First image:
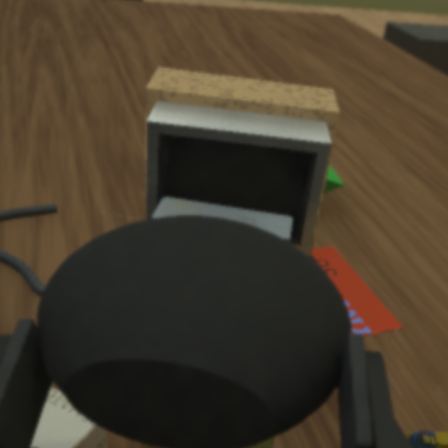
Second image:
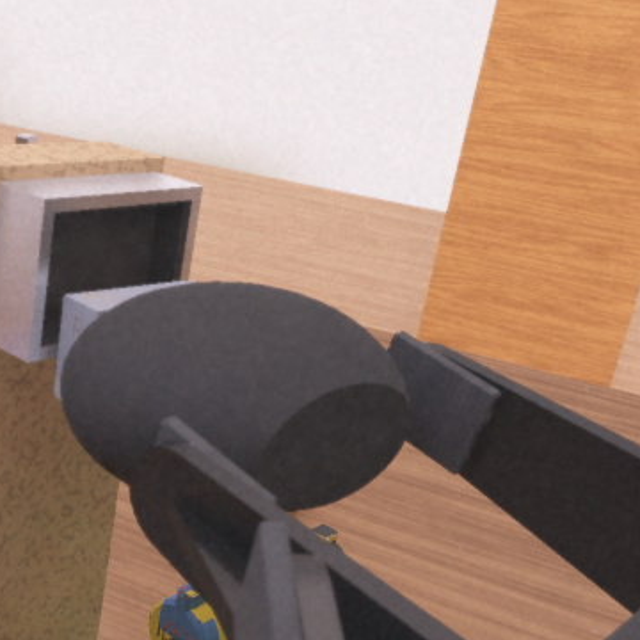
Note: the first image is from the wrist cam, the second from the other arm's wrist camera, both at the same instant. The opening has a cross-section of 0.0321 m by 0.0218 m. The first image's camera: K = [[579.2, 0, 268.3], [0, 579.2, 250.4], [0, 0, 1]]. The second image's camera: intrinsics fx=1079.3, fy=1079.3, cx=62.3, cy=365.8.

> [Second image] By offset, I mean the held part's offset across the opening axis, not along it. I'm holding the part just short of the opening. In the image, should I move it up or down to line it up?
up
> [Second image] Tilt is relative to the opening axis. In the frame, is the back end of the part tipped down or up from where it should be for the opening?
down
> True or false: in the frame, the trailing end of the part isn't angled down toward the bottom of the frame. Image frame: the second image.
False
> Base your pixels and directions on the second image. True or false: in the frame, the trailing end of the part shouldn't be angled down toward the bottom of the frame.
True
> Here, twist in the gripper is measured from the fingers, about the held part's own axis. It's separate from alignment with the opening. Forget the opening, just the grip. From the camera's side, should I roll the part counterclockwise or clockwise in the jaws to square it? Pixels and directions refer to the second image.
counterclockwise
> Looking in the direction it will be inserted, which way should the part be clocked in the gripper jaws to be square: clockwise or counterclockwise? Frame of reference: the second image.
Counterclockwise
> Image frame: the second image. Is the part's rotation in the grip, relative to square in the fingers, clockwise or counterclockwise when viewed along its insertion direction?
Clockwise
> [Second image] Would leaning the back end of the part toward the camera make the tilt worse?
Yes
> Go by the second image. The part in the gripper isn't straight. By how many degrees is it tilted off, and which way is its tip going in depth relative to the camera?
5.6°, tip away from the camera
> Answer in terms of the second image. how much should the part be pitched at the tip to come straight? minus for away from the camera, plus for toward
+5.6°
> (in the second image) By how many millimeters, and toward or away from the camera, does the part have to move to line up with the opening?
3.6 mm toward the camera.
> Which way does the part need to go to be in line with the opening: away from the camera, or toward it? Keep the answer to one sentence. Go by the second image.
It needs to go toward the camera.
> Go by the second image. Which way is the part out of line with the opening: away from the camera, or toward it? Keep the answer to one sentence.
It is out of line away from the camera.
